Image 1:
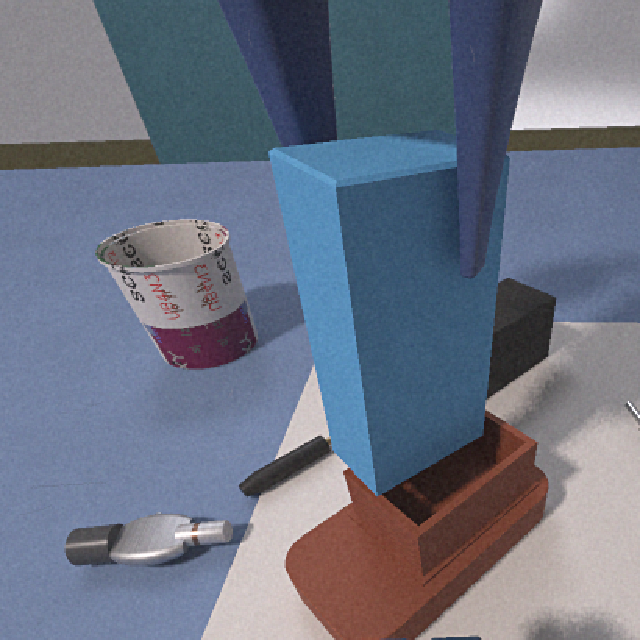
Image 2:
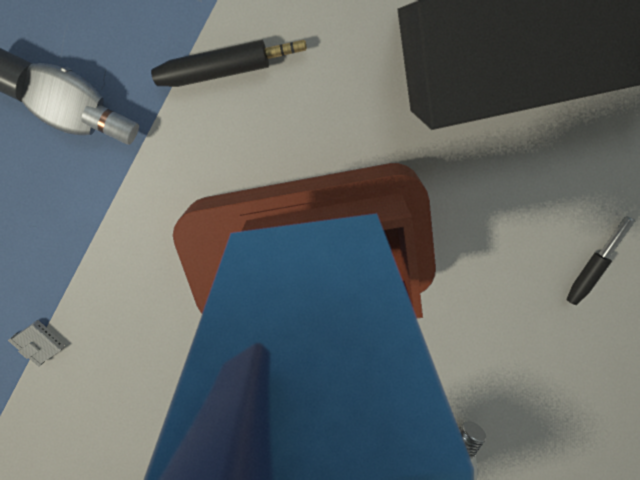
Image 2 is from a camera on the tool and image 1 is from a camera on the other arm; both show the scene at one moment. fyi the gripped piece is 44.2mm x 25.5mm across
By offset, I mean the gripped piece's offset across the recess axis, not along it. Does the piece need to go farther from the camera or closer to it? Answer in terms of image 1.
Closer to the camera, by 5.4 mm.
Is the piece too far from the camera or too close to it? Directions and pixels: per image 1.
Too far from the camera, by 5.4 mm.
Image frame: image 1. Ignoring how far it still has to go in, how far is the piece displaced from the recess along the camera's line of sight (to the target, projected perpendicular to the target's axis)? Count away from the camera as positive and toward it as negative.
+5.4 mm
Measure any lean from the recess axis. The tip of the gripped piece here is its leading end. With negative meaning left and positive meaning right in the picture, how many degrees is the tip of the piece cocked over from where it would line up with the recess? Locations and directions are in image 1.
-3°
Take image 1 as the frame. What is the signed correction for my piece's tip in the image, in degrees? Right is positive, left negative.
3°
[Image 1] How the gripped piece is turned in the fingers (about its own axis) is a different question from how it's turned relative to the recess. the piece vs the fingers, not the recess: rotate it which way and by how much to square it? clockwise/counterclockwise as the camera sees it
counterclockwise, 29°
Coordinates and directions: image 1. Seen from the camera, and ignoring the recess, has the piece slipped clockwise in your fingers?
Yes
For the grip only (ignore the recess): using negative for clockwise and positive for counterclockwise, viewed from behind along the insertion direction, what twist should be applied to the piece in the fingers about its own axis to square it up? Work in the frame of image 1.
29°
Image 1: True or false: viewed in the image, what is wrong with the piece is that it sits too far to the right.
False
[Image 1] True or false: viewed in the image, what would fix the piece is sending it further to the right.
True
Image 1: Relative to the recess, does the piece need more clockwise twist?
No.
